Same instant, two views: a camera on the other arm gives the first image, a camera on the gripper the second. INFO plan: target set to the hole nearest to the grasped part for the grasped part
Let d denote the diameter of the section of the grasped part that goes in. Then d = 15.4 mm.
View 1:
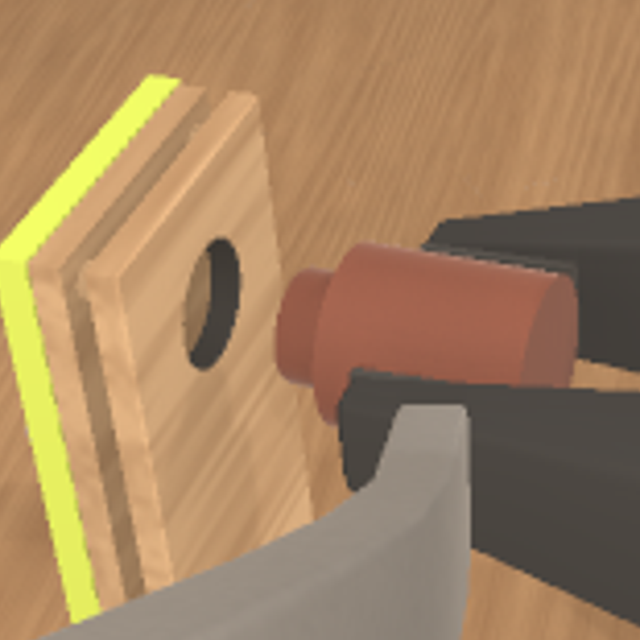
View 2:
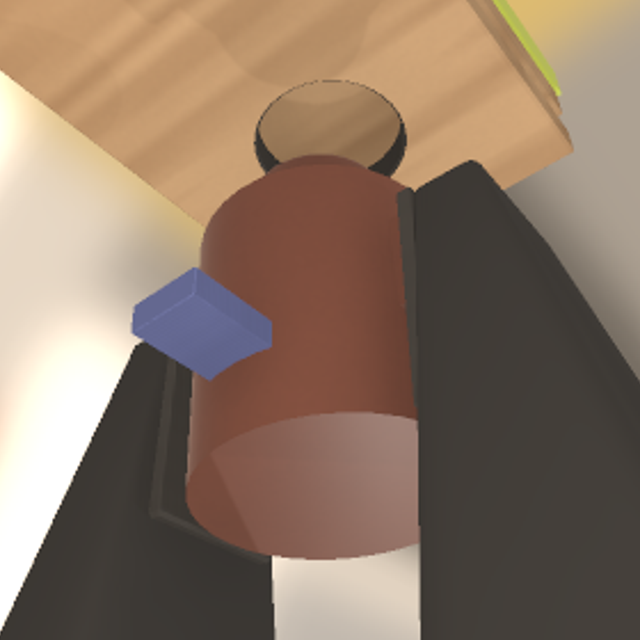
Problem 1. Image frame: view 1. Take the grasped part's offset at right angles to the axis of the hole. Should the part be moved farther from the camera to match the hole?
No

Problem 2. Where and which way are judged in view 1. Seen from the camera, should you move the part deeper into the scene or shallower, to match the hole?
Shallower

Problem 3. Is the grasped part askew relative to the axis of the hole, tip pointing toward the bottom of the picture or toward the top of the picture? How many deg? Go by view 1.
1 degree up

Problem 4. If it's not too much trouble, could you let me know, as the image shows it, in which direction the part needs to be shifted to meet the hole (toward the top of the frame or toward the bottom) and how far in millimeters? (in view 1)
Toward the top of the frame, 1 mm

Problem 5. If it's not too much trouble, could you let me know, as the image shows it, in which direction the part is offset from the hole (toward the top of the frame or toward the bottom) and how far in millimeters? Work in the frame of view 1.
Toward the bottom of the frame, 1 mm

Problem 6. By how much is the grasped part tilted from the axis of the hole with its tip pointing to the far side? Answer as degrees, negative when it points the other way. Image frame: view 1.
1
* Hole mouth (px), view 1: (212, 303)
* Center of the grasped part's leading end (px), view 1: (298, 324)
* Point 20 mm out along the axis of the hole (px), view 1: (355, 326)
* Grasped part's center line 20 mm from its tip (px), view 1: (442, 350)
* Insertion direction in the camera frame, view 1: [-0.96, -0.14, 0.24]
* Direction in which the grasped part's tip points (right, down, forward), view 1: [-0.95, -0.16, 0.26]
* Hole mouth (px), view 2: (330, 145)
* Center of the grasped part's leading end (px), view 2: (318, 208)
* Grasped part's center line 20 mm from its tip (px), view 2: (328, 356)
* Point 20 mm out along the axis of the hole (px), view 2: (336, 273)
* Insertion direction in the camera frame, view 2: [-0.04, -0.79, 0.61]
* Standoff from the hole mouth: 12 mm
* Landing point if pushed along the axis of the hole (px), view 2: (316, 138)
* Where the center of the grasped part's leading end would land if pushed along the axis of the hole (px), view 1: (216, 311)

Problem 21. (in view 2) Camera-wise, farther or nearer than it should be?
Nearer

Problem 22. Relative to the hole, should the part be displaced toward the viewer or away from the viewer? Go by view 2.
Away from the viewer
